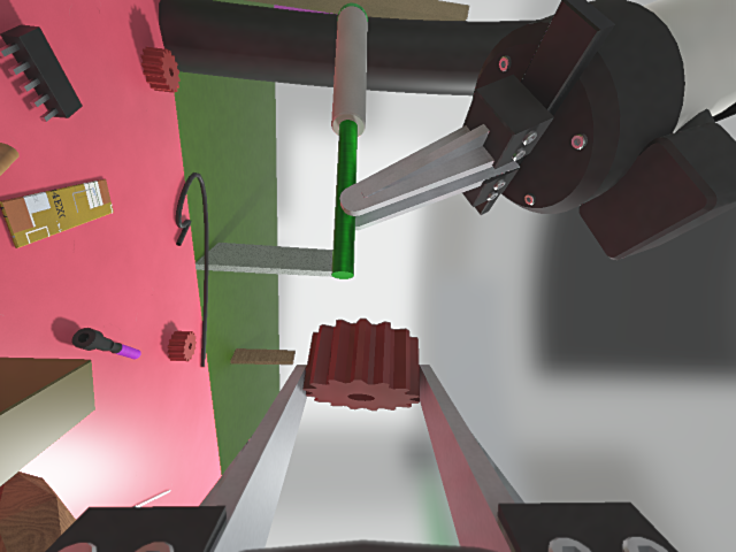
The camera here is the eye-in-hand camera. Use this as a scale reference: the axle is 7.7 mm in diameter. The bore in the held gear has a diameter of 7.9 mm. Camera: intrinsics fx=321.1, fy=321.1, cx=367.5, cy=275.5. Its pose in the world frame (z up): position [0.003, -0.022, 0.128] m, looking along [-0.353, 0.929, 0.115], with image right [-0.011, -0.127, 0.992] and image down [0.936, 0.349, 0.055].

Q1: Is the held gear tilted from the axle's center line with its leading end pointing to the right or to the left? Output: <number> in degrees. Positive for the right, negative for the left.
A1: 4
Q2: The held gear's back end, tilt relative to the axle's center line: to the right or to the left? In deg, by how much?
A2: 4° left
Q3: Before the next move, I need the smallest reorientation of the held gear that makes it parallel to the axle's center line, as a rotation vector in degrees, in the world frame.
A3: [0, -5, 13]
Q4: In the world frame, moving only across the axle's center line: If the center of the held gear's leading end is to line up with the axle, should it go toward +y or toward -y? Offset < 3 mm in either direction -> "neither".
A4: neither
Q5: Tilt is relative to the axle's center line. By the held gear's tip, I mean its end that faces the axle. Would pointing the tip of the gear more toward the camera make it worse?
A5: No
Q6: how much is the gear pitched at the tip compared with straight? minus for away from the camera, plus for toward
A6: -13°
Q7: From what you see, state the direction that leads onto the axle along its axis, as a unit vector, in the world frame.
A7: [-1.00, 0.00, 0.00]
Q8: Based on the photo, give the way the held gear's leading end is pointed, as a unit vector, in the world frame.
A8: [-0.97, 0.23, 0.09]
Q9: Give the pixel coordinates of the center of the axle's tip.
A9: [342, 275]
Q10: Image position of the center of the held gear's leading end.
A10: [365, 342]
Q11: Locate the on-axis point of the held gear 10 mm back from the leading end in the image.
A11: [362, 374]
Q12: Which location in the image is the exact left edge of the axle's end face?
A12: [331, 275]
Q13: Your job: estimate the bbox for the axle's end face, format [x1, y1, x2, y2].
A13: [331, 271, 354, 279]
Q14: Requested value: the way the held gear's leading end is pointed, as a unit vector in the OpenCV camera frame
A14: [0.07, -0.82, 0.56]
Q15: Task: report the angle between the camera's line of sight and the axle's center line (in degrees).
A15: 69
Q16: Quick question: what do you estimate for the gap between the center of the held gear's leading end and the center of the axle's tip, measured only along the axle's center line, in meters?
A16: 0.022
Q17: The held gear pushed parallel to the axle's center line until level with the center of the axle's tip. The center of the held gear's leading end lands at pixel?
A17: [366, 276]
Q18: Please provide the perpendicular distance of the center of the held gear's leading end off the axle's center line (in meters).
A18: 0.008
